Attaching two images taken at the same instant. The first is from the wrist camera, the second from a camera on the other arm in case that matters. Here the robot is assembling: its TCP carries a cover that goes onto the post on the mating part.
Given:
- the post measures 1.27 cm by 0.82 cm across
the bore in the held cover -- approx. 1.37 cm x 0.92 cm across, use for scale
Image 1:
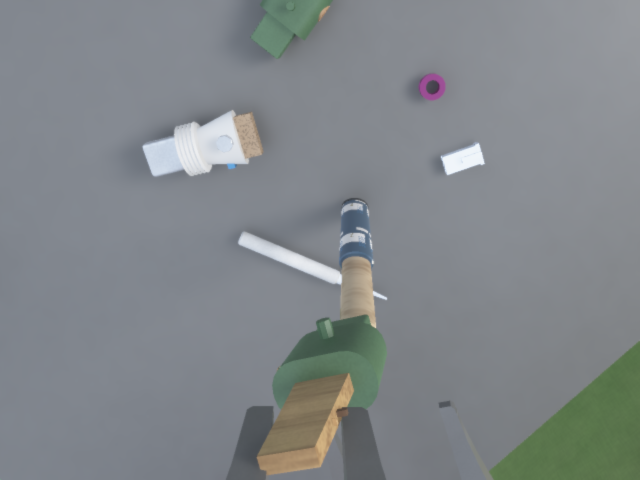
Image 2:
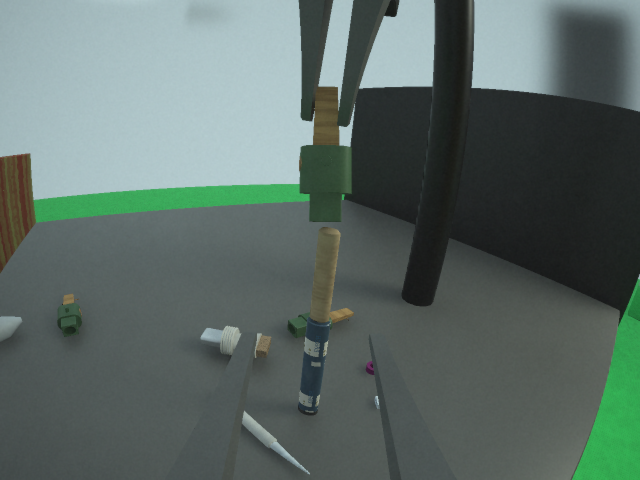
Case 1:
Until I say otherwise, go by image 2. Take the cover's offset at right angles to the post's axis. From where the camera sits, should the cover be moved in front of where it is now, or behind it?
in front
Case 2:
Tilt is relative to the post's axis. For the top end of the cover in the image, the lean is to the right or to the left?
left
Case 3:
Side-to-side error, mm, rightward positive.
-3.2 mm
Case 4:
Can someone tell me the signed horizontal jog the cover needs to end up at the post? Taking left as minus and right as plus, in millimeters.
+3.2 mm
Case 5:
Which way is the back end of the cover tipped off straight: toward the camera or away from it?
The back end is tipped away from the camera.
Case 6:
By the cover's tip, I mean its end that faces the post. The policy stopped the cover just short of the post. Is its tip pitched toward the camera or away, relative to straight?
Its tip is pitched toward the camera.
